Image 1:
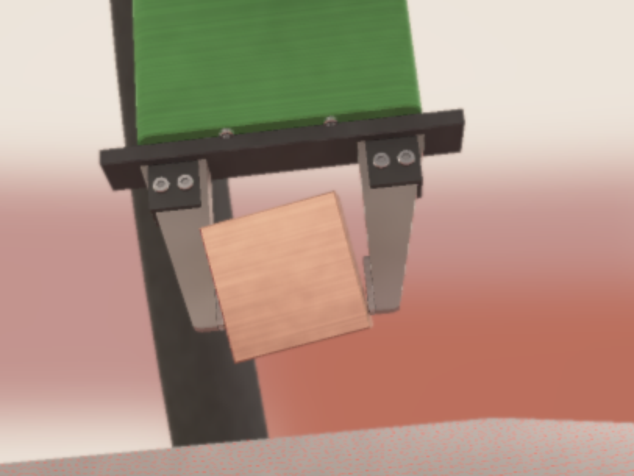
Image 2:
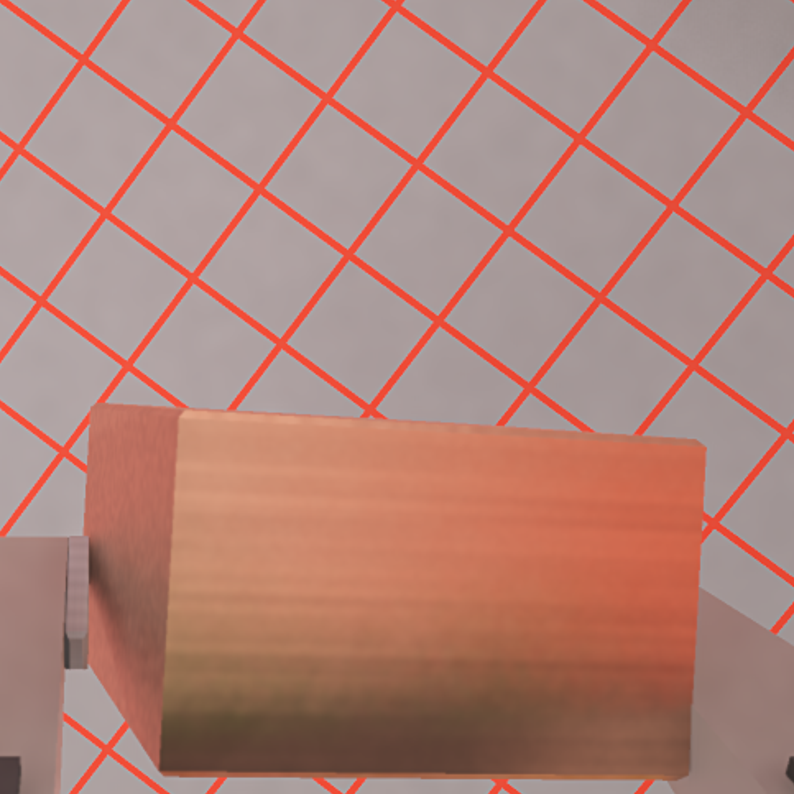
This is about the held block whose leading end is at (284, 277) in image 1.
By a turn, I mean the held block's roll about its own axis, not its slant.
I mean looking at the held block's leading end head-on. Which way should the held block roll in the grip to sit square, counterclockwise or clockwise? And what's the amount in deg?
clockwise, 9°
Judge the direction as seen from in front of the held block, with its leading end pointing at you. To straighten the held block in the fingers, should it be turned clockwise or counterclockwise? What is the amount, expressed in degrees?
clockwise, 9°
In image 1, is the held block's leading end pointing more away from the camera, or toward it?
toward
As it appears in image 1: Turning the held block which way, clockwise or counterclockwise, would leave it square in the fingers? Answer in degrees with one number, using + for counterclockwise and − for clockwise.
-9
